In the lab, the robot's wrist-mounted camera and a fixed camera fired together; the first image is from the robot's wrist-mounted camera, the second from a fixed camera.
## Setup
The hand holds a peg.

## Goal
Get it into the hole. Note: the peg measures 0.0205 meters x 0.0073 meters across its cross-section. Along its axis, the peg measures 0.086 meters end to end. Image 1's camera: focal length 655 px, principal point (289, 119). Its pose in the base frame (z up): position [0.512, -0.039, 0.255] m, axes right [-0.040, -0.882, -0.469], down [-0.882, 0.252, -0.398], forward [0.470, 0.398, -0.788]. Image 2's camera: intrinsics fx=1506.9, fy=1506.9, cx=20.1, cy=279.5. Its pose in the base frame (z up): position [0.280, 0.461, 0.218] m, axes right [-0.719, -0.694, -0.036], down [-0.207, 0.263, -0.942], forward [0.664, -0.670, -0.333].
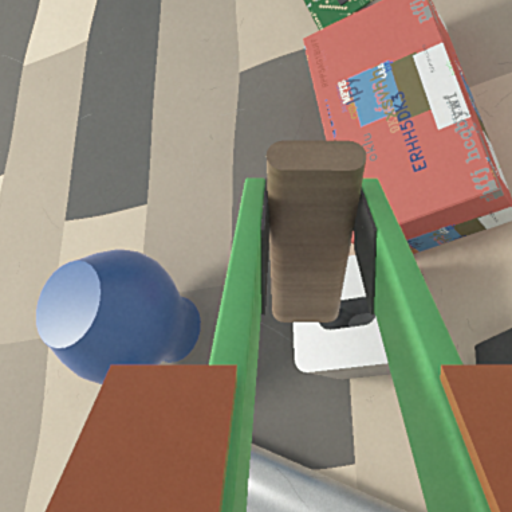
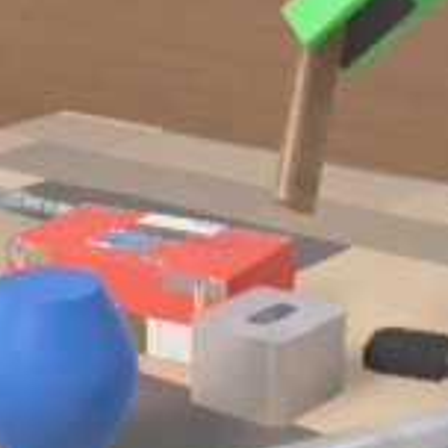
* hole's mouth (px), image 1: (346, 313)
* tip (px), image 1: (305, 310)
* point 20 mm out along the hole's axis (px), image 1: (322, 303)
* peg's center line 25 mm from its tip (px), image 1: (307, 277)
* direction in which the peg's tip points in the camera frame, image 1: [-0.01, 0.60, 0.80]
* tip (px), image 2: (293, 207)
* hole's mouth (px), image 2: (271, 314)
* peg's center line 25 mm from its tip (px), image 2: (305, 135)
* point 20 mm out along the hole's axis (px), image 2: (273, 259)
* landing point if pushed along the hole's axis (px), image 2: (290, 315)
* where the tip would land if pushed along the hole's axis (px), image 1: (354, 329)
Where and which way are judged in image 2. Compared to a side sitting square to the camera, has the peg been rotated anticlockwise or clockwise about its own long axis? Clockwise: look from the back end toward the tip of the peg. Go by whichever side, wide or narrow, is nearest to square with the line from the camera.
clockwise
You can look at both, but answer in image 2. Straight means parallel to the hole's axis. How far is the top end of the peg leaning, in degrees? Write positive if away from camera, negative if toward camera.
+29°
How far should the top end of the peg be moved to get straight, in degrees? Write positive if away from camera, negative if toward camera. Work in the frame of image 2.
-29°
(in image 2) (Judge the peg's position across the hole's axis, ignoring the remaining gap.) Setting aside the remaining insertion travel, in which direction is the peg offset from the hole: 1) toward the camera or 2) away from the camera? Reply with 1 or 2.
1
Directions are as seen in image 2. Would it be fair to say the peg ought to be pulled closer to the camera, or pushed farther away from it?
pushed
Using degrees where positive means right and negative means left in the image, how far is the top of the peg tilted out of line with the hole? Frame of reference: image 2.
8°
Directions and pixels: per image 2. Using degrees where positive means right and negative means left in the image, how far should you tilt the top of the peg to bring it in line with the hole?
-8°
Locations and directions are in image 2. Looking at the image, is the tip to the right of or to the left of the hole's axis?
right
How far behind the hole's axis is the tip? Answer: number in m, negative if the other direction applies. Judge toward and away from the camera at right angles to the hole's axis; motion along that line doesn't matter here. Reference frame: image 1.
-0.005
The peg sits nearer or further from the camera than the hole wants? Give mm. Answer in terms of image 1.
Nearer, 5 mm.
